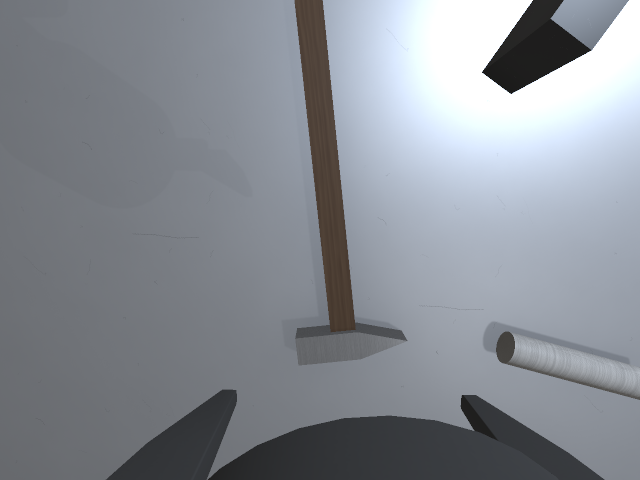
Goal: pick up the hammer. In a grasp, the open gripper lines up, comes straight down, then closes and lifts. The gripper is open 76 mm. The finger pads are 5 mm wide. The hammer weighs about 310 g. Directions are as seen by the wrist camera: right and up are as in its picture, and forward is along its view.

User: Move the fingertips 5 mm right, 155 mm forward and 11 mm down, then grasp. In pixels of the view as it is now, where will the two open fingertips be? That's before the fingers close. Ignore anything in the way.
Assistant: (289, 323) and (388, 325)

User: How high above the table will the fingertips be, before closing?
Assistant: 24 mm

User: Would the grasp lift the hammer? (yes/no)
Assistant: no

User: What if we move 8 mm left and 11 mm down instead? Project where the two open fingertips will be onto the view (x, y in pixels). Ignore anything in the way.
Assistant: (211, 427) and (435, 432)
